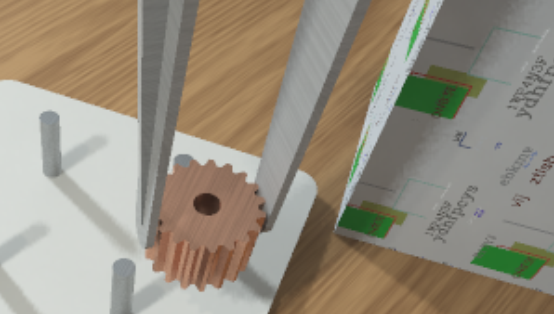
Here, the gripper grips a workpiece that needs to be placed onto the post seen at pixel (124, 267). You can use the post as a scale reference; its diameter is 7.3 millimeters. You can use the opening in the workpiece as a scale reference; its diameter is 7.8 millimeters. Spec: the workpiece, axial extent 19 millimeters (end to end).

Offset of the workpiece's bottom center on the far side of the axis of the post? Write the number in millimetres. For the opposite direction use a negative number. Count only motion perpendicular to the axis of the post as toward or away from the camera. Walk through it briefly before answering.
Bottom at [196, 245], post at [124, 267]
Gap along the axis ≈ 6.9 mm
Pushed straight on, it lands at [193, 260]
Its miss has a component of 15.7 px further from the camera
Scale that way ≈ 2.48 px/mm
Offset = 15.7 / 2.48 = 6.3 mm
Answer: 6.3
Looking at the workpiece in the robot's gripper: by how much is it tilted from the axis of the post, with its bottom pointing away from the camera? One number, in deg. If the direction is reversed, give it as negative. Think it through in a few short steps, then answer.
Bottom at [196, 245]
10 mm back along its center line: [202, 224]
If it were straight, that would be at [201, 222]
The difference has a component of 2.1 px nearer to the camera
At about 2.55 px/mm, that's 2.1 / 2.55 = 0.8 mm
Its top leans asin(0.8 / 10) = 5° that way, so its bottom points further from the camera
Answer: 5
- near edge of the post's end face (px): [122, 276]
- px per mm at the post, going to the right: 3.2
